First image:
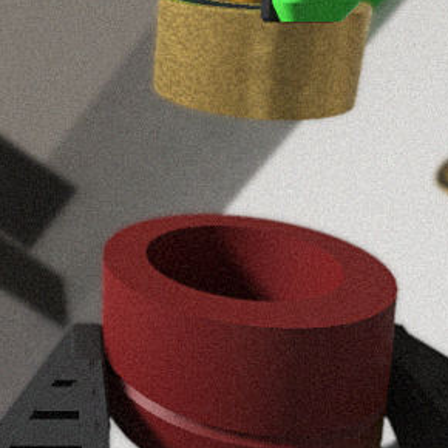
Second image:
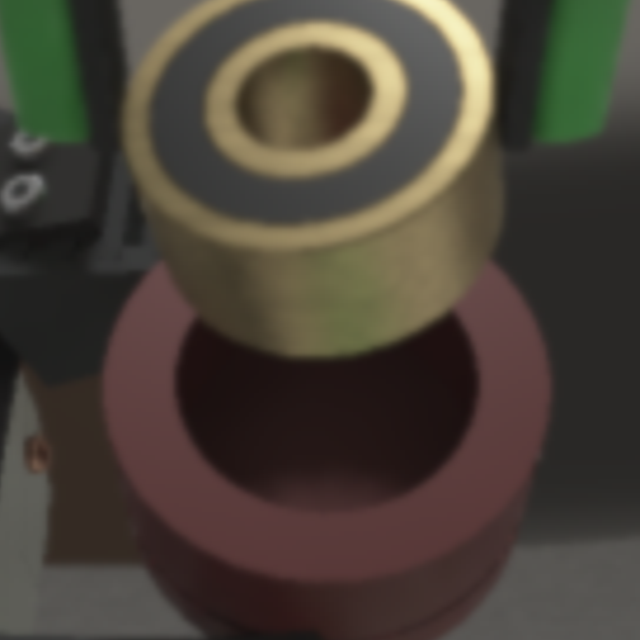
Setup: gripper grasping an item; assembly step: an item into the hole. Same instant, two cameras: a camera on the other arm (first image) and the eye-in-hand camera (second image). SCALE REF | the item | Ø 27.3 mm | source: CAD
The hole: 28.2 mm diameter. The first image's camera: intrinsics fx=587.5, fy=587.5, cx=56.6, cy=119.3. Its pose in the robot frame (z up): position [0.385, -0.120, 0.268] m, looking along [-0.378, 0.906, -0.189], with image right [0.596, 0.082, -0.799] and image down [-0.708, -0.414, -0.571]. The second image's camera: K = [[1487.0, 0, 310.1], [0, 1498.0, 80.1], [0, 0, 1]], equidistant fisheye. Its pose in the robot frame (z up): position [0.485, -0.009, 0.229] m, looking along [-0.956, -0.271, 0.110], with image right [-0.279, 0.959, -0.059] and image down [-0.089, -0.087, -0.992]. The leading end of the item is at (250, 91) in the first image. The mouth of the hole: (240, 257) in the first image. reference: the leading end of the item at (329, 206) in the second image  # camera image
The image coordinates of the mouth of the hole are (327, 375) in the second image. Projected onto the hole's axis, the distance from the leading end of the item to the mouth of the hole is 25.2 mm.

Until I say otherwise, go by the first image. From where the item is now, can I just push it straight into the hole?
No. Tilt the item's tail end 3 degrees to the left and 8 degrees further from the camera, pivoting on its leading end. Then guide it straight in.
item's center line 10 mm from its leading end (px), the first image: (258, 20)
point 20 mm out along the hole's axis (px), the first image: (247, 126)
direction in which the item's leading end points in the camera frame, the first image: [-0.01, 0.95, 0.31]
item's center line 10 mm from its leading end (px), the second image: (310, 123)
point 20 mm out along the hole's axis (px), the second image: (329, 245)
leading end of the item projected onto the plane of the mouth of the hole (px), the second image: (326, 376)
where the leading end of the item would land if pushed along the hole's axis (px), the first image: (240, 257)
